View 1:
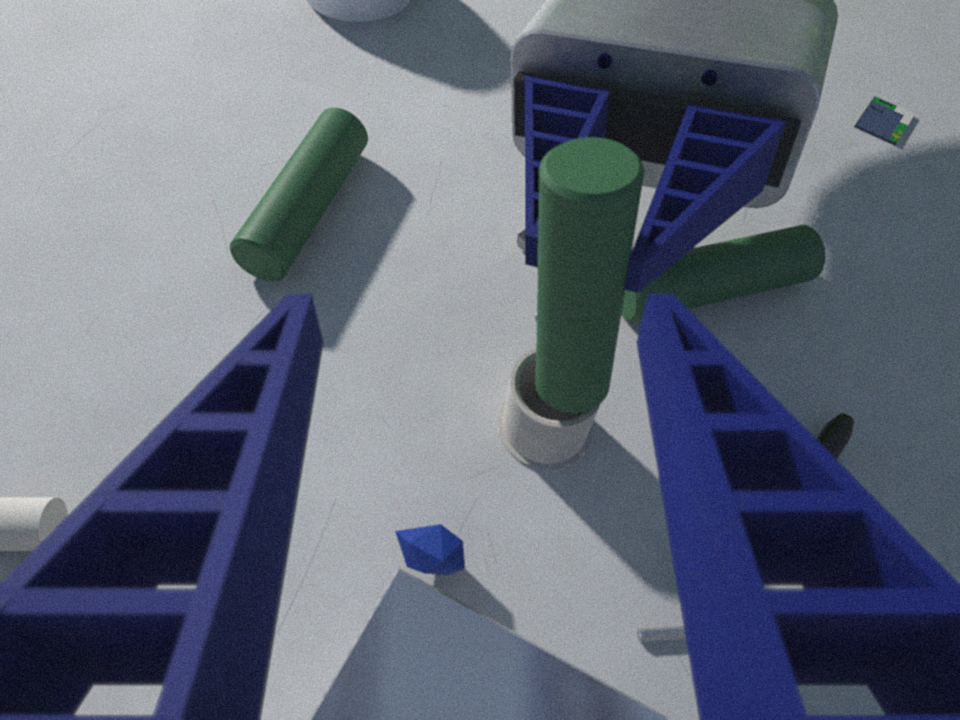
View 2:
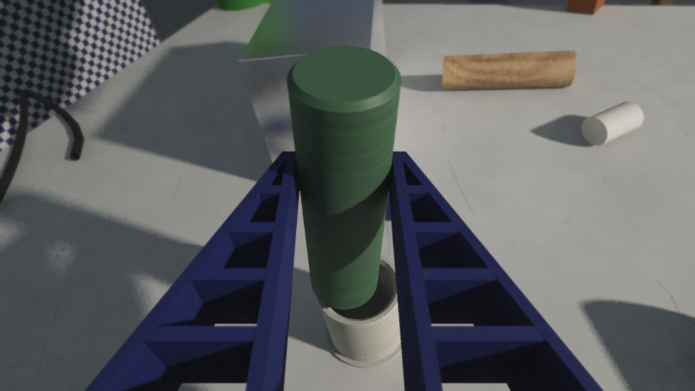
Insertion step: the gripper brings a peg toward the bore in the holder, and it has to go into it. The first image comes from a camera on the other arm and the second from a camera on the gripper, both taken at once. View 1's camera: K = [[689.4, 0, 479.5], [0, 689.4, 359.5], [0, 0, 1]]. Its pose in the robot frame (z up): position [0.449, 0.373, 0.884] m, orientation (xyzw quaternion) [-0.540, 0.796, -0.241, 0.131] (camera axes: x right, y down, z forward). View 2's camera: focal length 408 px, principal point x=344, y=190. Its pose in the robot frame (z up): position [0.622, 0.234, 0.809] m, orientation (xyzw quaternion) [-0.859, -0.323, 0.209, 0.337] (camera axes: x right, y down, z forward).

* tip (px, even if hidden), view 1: x=572, y=384
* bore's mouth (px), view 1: x=557, y=384
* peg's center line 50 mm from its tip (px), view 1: x=581, y=284
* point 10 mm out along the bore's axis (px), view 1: x=561, y=370
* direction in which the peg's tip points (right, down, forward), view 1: [0.05, 0.62, 0.78]
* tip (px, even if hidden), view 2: x=344, y=280
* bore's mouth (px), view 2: x=358, y=285
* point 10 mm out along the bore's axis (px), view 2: x=355, y=270
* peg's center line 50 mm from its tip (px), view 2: x=344, y=196
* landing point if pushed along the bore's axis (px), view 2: x=345, y=285
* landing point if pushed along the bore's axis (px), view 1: x=570, y=390
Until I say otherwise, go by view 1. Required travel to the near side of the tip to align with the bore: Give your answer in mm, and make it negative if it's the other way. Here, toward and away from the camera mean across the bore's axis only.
-1
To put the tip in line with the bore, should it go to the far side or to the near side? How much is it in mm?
far side, 1 mm
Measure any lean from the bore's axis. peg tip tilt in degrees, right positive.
8
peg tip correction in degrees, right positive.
-8
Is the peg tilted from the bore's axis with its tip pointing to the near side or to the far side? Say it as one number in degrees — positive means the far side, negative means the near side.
-5
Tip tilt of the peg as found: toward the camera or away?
As found, the tip is tilted 5° toward the camera.
